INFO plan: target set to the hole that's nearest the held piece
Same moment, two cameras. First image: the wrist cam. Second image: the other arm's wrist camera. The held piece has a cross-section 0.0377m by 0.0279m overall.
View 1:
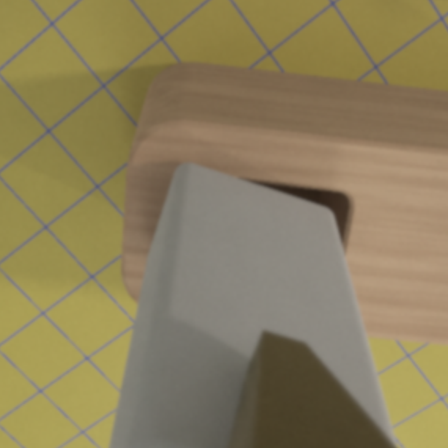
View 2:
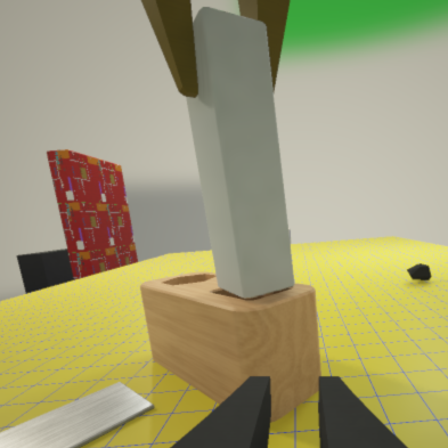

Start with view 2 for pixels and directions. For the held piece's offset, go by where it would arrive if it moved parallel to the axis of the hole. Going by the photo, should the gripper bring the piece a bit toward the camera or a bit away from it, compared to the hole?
A bit away from the camera, 5.0 mm.

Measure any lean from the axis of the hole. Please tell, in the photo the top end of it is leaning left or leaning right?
left

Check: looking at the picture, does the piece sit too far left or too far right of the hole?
Too far right

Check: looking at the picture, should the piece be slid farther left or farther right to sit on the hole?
Farther left

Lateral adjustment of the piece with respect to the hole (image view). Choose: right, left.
Left
